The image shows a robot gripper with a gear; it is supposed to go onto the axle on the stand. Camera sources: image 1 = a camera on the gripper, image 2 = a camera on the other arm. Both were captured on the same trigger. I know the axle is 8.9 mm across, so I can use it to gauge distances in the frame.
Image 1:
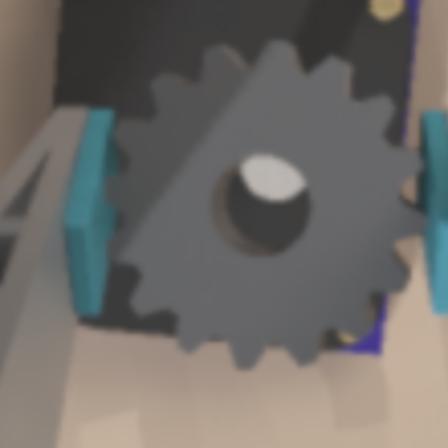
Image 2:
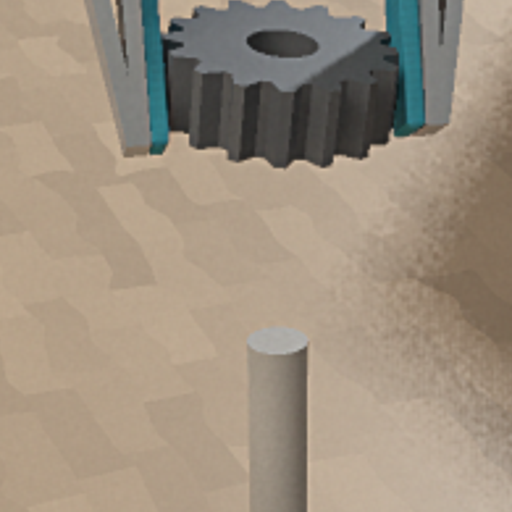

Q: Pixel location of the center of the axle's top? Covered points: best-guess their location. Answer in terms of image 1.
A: (276, 165)
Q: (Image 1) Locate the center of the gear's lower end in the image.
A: (271, 200)
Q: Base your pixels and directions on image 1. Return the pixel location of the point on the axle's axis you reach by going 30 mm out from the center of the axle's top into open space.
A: (272, 190)
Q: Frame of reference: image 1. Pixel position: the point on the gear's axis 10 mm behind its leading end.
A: (260, 206)
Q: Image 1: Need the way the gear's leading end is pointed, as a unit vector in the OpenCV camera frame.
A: [0.10, -0.06, 0.99]
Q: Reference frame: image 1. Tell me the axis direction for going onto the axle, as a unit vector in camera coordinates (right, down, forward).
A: [0.01, -0.11, 0.99]
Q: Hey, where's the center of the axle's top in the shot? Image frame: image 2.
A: (277, 340)
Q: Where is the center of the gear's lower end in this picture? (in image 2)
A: (275, 118)
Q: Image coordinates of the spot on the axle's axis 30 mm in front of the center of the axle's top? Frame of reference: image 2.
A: (276, 139)
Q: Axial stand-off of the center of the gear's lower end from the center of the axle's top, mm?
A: 33 mm
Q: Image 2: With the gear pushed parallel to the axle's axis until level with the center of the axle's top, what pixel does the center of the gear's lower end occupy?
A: (276, 338)
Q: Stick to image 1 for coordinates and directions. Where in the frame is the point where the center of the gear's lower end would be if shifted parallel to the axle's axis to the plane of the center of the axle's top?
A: (276, 171)
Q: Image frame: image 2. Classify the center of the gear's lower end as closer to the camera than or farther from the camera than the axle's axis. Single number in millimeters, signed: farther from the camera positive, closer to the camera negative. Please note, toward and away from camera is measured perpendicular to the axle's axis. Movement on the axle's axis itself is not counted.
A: 1
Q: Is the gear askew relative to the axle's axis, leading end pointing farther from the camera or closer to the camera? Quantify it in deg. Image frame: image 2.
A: 2.4° farther
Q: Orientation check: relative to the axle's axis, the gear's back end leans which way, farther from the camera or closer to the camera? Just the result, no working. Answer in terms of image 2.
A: Closer
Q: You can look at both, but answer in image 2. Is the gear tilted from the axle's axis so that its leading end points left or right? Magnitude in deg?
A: 5.5° left
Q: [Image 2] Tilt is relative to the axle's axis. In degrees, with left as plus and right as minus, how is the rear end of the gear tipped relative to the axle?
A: -5.5°
